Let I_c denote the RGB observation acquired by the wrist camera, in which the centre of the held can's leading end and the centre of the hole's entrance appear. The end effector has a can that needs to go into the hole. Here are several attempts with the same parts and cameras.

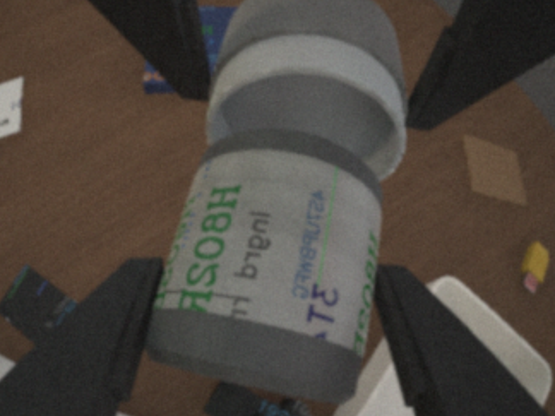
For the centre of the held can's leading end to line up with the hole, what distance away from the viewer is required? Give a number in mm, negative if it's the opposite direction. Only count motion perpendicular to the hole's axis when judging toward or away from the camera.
-2.4
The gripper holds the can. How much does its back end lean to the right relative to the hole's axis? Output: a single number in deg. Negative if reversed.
-4
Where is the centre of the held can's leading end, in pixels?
(291, 181)
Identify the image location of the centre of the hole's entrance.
(304, 145)
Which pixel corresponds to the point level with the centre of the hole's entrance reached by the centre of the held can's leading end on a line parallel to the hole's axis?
(294, 150)
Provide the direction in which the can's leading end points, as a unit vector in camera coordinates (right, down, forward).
[0.23, -0.92, 0.31]

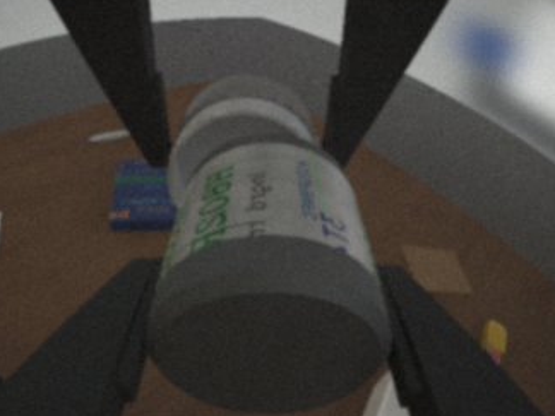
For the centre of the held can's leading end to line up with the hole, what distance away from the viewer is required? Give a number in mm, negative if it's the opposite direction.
5.5
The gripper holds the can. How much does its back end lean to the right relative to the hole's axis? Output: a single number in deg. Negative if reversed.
-1
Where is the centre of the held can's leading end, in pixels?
(268, 206)
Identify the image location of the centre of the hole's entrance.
(244, 183)
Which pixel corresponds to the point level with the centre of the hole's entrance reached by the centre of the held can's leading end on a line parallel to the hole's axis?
(267, 167)
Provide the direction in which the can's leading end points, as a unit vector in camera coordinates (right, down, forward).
[0.05, -0.68, 0.73]

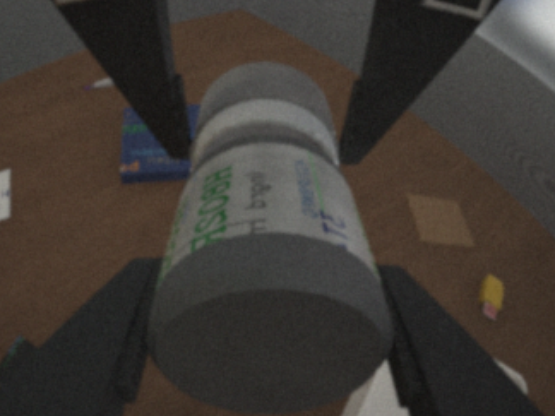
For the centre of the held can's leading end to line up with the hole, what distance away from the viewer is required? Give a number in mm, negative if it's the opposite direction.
12.5
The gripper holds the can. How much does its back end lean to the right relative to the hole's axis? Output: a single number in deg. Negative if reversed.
1
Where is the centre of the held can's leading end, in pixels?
(266, 207)
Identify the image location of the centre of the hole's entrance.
(265, 182)
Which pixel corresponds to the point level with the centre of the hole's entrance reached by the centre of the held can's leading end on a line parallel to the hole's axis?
(265, 149)
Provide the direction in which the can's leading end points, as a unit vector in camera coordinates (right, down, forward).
[0.04, -0.67, 0.74]
